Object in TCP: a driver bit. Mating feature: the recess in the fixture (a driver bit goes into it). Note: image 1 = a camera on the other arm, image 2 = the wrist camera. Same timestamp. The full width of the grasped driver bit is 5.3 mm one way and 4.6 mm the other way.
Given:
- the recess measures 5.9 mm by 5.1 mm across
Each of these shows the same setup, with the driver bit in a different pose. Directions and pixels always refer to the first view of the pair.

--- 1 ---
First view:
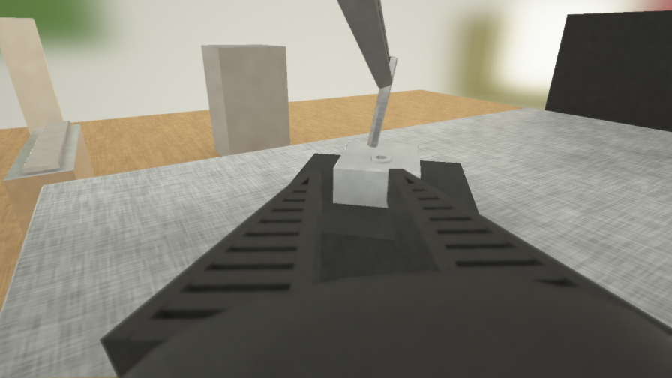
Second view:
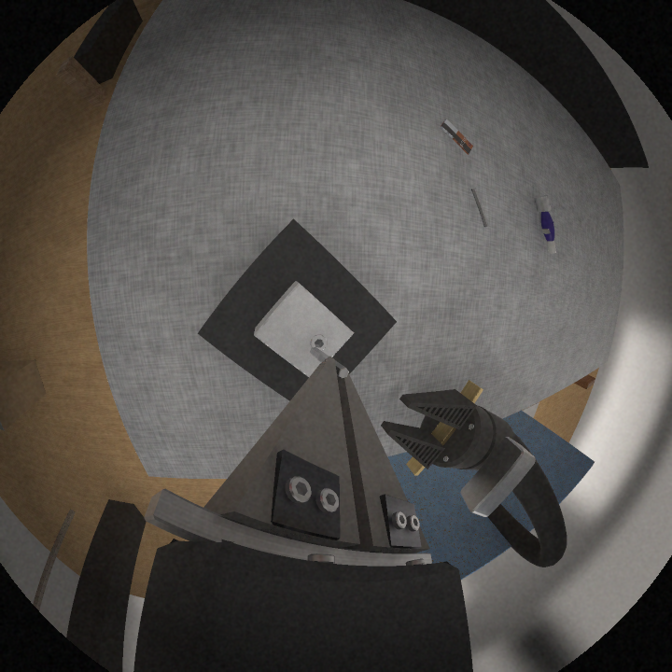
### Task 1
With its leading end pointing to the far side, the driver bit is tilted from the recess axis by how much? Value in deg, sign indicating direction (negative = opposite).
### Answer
3

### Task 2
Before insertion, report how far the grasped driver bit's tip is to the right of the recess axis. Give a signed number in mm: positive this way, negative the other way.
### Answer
-4.7

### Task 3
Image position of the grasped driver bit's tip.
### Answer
[372, 145]

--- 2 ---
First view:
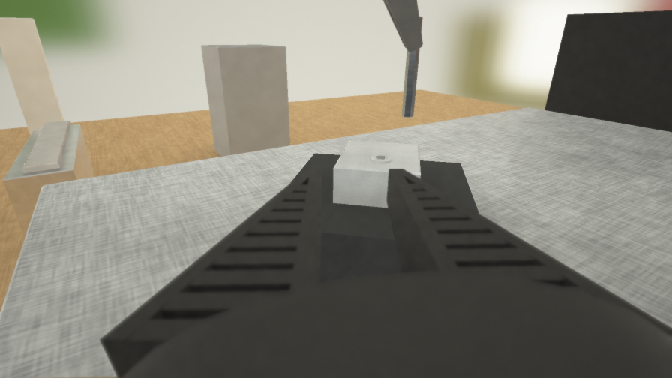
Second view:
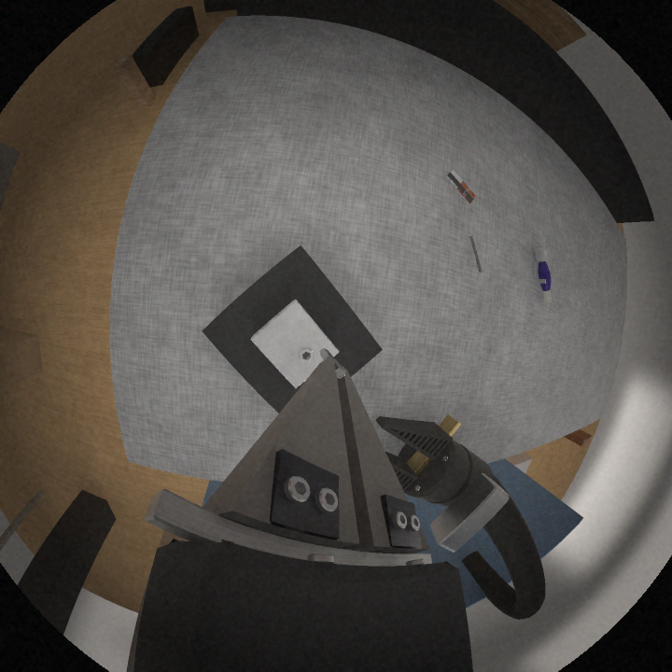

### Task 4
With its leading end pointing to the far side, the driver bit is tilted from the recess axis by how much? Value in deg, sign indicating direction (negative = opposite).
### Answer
0

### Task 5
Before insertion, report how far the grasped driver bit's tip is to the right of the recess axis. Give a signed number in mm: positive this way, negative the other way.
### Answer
10.6

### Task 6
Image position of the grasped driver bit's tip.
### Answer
[407, 116]

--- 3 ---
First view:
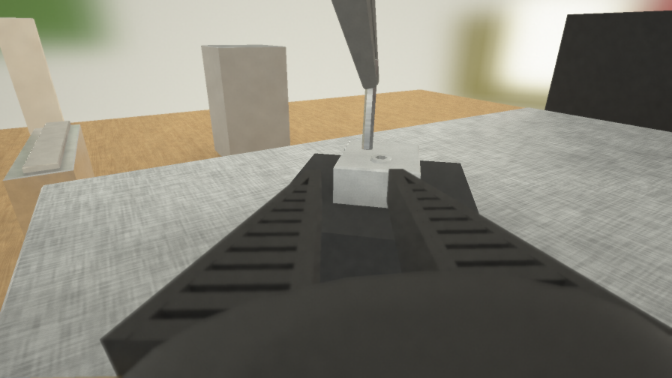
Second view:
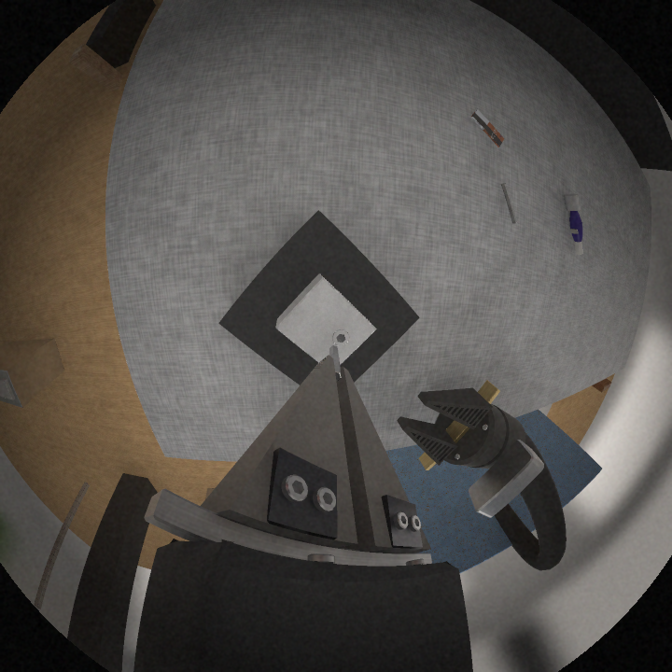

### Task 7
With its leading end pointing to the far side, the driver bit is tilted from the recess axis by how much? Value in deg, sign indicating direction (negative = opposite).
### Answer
-12

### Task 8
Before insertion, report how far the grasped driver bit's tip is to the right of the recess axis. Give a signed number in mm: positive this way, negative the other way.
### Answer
-7.0

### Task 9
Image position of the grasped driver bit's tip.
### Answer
[367, 149]
